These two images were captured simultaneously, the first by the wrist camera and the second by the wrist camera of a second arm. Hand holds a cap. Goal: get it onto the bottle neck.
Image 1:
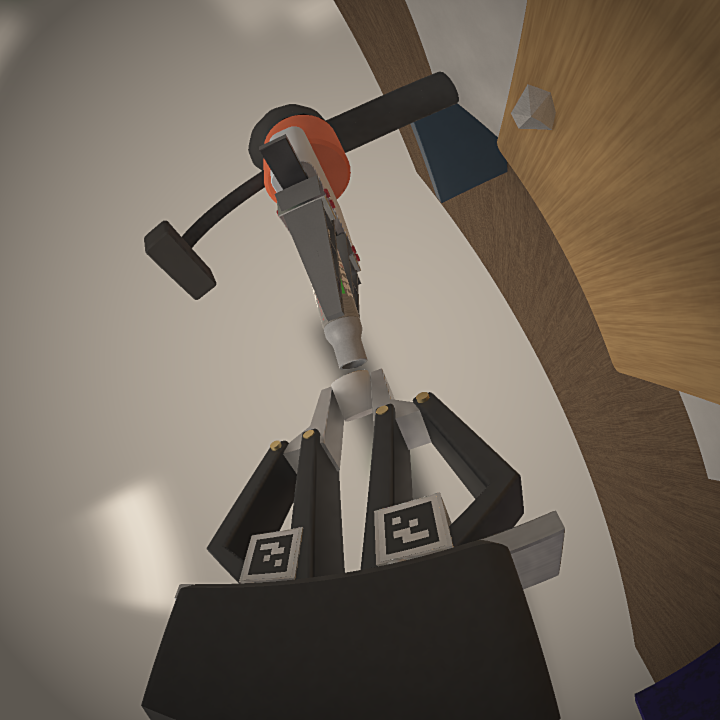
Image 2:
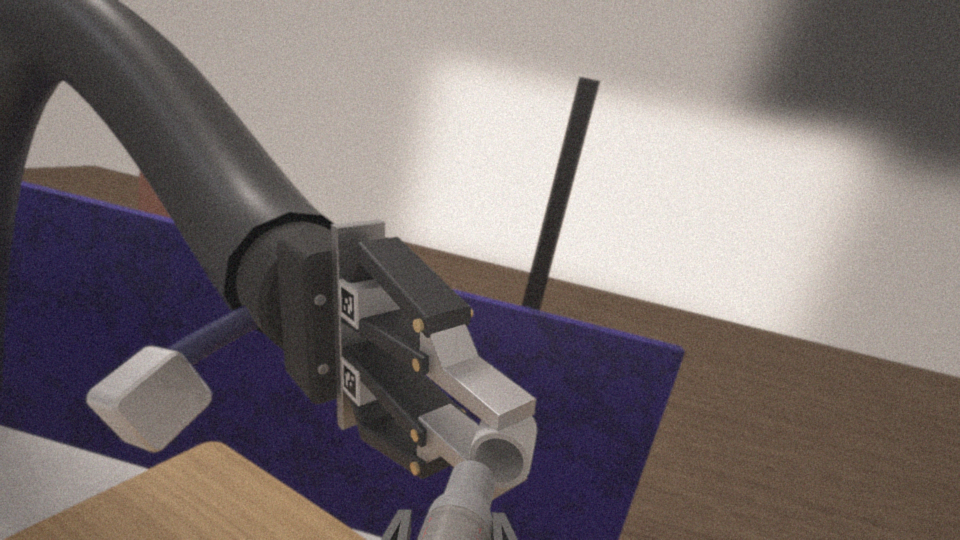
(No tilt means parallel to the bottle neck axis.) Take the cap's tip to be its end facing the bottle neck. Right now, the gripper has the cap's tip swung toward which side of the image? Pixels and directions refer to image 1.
Left
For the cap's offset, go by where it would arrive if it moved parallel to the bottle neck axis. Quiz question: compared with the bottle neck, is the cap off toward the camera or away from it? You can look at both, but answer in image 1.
Away from it
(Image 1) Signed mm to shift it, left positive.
-3.7 mm
